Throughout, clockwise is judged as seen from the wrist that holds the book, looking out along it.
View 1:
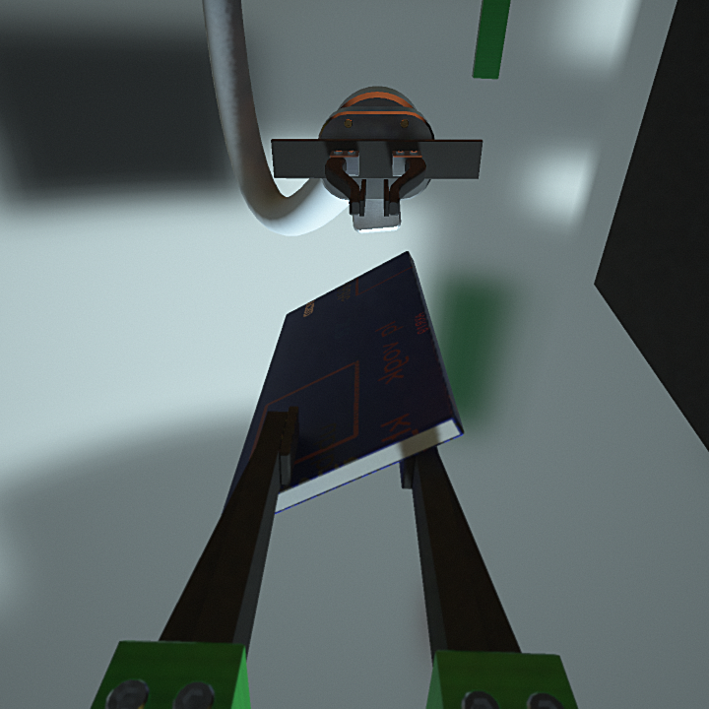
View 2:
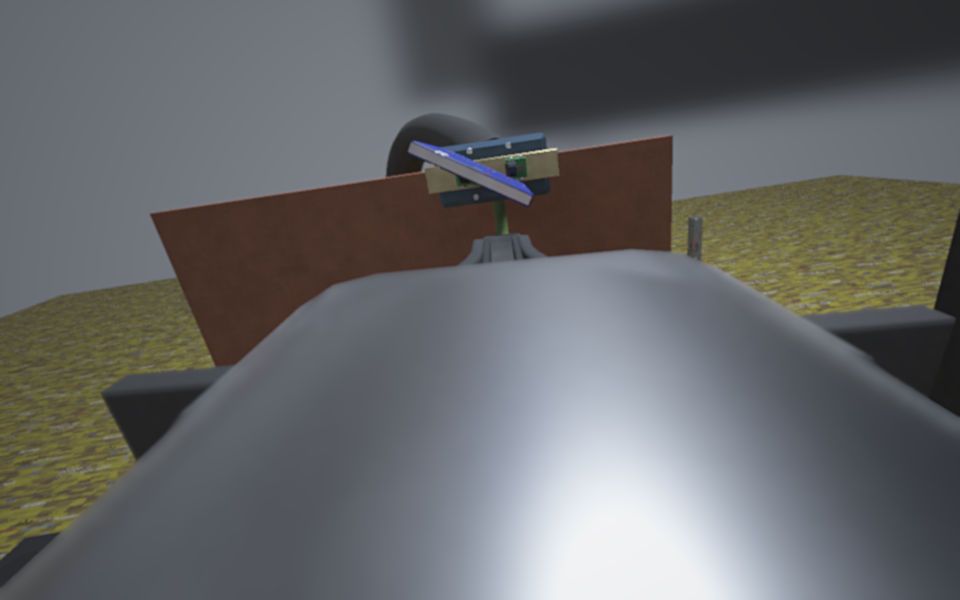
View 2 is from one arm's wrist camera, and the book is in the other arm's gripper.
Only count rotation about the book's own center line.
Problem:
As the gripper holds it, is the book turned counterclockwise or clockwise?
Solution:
counterclockwise
